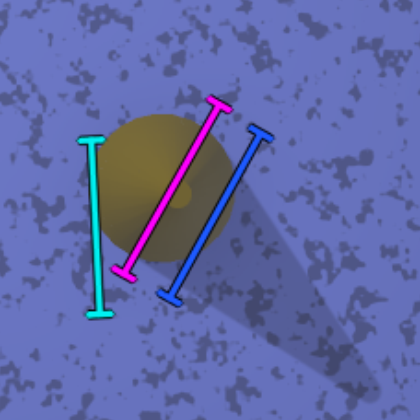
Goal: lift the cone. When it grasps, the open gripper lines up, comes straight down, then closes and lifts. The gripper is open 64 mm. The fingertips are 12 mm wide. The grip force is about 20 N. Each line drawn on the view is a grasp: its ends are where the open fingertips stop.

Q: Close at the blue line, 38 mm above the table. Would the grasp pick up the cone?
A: No
